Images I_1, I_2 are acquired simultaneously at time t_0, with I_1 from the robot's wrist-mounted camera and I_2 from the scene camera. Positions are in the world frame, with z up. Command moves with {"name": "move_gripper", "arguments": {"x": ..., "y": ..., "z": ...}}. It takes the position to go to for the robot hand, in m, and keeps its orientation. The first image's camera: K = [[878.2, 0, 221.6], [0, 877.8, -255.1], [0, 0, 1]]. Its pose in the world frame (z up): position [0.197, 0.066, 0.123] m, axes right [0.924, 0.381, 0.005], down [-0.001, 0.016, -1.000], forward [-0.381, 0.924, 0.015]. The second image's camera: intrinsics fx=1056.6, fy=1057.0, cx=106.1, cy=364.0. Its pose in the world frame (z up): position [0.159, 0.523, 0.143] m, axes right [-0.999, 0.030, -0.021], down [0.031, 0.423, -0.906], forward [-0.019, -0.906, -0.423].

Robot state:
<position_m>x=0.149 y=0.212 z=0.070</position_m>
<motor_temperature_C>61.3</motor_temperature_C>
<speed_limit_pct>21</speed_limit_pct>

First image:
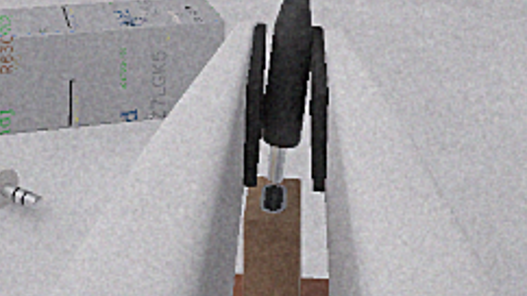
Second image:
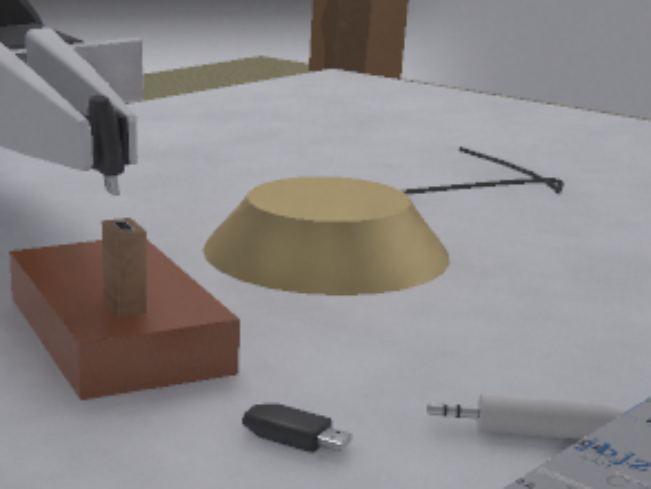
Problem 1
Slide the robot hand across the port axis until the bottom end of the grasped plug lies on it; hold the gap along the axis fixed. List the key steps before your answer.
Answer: Now at x=0.149 y=0.212 z=0.070
Move by x=-0.003 y=0.008 z=0.000
x: 0.149 - 0.003 = 0.146
y: 0.212 + 0.008 = 0.220
z: 0.070 + 0.000 = 0.070
Answer: {"name": "move_gripper", "arguments": {"x": 0.146, "y": 0.220, "z": 0.070}}
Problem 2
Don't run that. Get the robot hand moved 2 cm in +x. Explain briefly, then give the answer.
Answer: Now at x=0.149 y=0.212 z=0.070
Move by x=0.020 y=0.000 z=0.000
x: 0.149 + 0.020 = 0.169
y: 0.212 + 0.000 = 0.212
z: 0.070 + 0.000 = 0.070
Answer: {"name": "move_gripper", "arguments": {"x": 0.169, "y": 0.212, "z": 0.070}}
